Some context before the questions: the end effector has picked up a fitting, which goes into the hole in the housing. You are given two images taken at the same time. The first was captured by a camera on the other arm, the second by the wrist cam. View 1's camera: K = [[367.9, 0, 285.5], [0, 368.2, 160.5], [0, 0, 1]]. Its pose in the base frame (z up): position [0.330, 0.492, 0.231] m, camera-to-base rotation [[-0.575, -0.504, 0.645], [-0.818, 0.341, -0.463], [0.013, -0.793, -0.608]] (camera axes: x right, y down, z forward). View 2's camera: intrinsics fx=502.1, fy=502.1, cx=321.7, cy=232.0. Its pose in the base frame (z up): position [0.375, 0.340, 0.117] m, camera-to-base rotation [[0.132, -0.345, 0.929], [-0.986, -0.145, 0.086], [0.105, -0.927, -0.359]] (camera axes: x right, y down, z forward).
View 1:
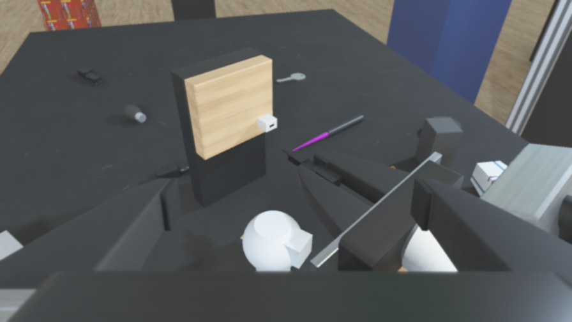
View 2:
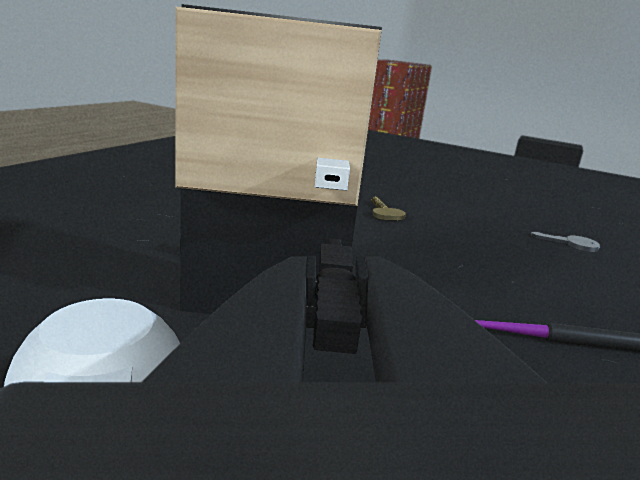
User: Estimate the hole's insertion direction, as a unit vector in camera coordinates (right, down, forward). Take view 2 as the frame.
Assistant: [0.00, -0.36, 0.93]
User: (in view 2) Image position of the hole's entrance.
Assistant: (332, 178)
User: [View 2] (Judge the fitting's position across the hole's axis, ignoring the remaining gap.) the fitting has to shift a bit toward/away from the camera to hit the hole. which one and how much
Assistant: toward, 19 mm
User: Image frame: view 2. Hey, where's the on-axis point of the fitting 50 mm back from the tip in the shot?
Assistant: (336, 317)
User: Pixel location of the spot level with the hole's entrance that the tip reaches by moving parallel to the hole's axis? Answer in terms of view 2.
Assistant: (334, 228)
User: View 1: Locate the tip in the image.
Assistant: (283, 148)
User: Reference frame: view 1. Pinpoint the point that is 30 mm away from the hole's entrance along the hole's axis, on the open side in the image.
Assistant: (297, 141)
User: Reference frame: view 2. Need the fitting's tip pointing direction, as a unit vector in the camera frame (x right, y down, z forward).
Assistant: [0.01, -0.36, 0.93]
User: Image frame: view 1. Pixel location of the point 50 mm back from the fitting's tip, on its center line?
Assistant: (327, 178)
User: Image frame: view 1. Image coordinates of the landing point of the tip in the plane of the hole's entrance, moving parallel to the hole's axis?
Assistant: (274, 143)
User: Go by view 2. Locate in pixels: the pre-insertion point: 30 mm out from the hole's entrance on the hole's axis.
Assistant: (333, 205)
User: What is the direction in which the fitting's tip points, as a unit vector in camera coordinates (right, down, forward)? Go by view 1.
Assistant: [-0.67, -0.46, 0.59]
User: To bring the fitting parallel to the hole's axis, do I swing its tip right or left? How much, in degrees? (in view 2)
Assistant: Left, 1°
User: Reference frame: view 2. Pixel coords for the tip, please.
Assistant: (334, 240)
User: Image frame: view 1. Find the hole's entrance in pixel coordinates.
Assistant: (271, 125)
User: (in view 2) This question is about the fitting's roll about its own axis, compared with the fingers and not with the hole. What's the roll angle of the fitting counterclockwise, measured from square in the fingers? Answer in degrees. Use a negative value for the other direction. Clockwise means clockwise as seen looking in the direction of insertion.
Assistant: -6
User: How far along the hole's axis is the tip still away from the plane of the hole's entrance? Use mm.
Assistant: 11 mm
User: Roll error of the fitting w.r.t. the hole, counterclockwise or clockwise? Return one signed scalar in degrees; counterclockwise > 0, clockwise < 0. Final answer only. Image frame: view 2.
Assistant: 0
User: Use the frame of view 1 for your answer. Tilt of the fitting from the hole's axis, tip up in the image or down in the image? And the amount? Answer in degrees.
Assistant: 0°
